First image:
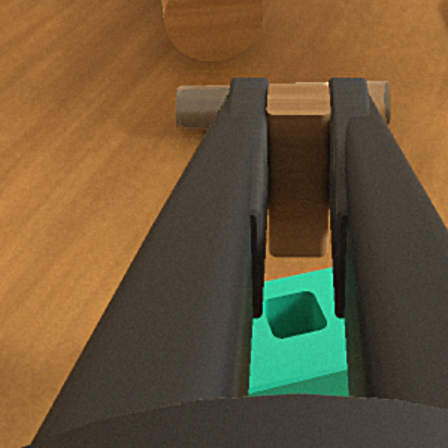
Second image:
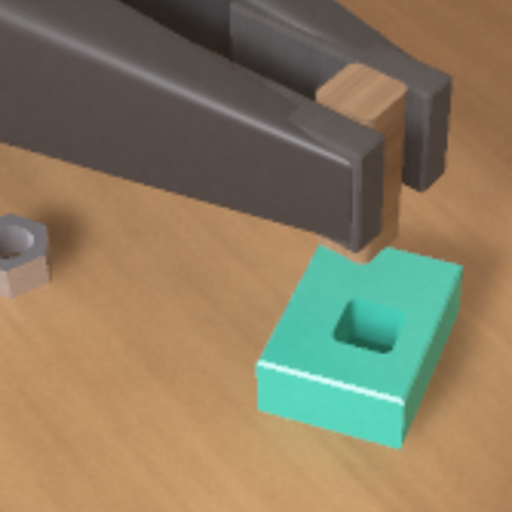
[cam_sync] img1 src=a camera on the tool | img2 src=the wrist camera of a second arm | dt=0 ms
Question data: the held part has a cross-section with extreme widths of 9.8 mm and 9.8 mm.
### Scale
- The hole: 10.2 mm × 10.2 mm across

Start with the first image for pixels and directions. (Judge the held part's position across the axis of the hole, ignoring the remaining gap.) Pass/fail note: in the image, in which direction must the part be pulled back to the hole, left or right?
Left
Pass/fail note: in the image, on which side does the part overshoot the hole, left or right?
Right
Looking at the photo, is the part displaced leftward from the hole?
No
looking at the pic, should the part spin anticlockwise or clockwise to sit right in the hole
anticlockwise
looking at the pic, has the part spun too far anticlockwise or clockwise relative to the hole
clockwise
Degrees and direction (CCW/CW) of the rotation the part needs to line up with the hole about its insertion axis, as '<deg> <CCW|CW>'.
17 CCW
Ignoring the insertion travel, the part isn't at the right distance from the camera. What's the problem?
It's too close to the camera.
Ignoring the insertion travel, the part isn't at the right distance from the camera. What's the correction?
Move it farther from the camera.
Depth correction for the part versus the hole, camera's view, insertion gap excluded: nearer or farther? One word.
farther
